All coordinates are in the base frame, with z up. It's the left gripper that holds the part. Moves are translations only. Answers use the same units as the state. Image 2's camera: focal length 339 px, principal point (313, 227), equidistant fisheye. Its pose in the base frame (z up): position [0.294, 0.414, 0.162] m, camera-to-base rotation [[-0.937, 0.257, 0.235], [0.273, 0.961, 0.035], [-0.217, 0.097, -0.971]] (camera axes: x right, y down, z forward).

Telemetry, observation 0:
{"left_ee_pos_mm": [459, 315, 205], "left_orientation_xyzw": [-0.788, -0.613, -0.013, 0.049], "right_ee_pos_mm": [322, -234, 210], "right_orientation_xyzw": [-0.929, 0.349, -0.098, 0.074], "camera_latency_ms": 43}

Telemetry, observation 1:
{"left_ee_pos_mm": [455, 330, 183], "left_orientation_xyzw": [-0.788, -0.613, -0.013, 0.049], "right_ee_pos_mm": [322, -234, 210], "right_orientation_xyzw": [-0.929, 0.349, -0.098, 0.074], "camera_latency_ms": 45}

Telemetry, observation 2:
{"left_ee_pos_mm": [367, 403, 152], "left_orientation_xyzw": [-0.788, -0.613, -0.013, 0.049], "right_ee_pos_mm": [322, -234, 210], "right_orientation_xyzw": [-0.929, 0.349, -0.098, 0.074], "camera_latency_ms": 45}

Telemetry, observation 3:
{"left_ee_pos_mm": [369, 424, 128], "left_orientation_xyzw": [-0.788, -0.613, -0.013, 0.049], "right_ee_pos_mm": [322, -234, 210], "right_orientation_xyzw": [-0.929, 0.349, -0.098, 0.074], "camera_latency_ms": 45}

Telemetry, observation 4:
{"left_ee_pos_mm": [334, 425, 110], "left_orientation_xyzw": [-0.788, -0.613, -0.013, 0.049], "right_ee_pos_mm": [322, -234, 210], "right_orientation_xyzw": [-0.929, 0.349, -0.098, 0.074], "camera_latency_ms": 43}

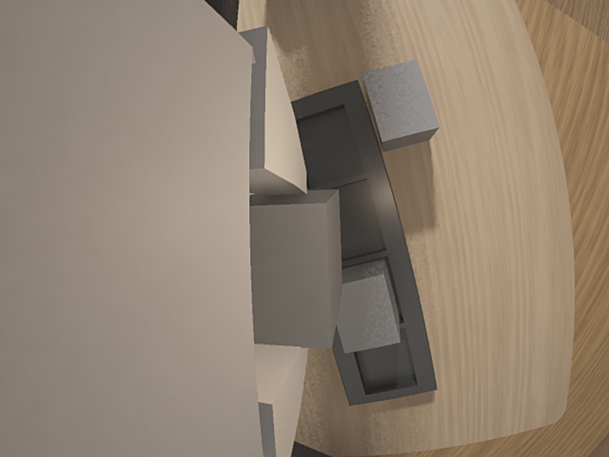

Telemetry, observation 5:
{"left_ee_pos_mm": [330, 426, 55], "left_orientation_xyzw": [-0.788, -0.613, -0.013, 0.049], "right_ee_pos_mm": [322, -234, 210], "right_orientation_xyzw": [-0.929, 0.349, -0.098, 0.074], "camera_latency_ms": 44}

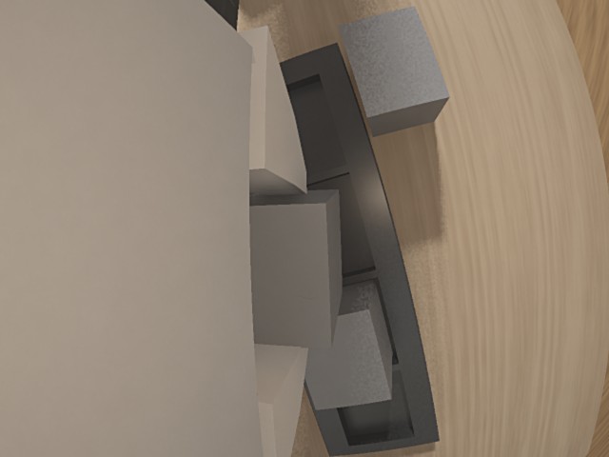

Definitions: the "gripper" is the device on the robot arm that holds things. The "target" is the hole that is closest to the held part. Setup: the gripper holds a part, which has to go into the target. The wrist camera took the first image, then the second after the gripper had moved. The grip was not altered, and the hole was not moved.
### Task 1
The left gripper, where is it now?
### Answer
[330, 426, 55]

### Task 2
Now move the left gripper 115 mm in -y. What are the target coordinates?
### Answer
[330, 311, 55]

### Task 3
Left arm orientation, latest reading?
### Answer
[-0.788, -0.613, -0.013, 0.049]
